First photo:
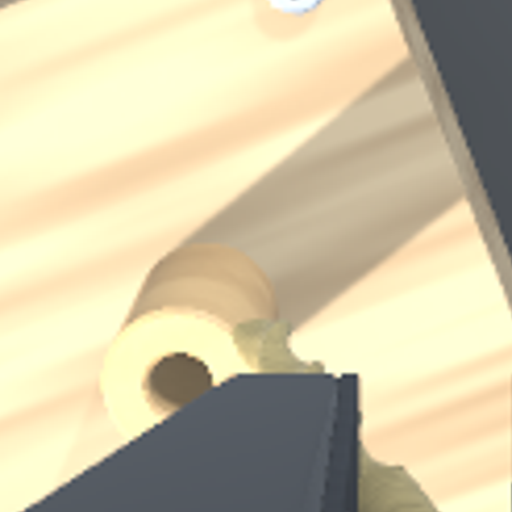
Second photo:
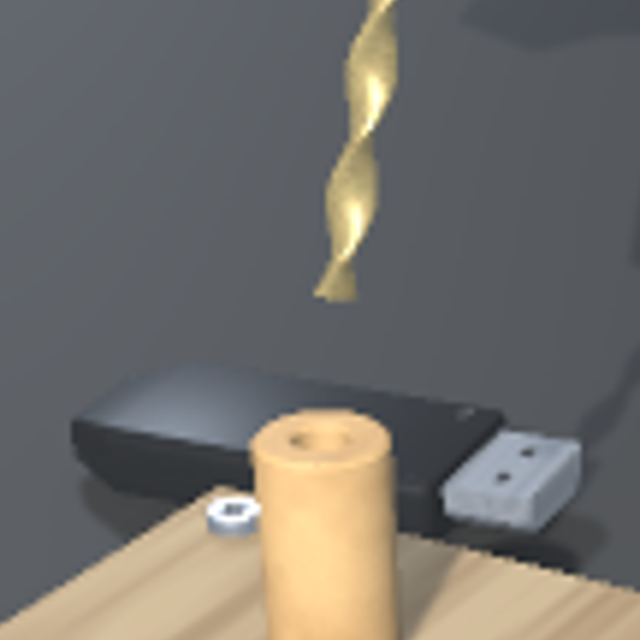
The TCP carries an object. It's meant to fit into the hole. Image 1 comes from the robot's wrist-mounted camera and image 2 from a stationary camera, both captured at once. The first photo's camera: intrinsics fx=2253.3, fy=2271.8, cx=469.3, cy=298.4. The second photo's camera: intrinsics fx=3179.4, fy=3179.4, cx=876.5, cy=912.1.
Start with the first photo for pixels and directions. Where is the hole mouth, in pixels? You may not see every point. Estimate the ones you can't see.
(180, 386)

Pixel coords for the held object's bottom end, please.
(260, 332)

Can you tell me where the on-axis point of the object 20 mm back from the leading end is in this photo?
(332, 432)

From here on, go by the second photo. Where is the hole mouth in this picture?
(321, 436)

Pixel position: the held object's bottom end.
(335, 296)

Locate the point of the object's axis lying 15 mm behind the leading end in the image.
(368, 93)

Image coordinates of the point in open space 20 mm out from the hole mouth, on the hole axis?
(304, 172)

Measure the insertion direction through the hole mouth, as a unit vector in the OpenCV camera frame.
[-0.03, 0.84, 0.54]

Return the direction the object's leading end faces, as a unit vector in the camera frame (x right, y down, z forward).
[-0.22, 0.91, 0.36]

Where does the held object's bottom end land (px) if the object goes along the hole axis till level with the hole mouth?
(341, 392)

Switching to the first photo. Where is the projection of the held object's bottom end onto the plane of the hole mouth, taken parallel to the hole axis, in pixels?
(269, 299)

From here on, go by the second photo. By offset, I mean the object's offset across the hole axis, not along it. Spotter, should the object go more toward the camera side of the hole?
Yes

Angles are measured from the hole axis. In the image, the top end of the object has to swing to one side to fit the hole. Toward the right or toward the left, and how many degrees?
Toward the left, 12°

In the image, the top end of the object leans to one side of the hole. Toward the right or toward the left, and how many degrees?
Toward the right, 12°

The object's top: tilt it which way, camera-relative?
Toward the camera.

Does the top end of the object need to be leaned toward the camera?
Yes

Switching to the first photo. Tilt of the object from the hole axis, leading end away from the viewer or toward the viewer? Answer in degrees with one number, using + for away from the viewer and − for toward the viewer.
5

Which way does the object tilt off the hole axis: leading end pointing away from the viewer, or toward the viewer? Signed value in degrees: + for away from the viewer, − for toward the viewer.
5
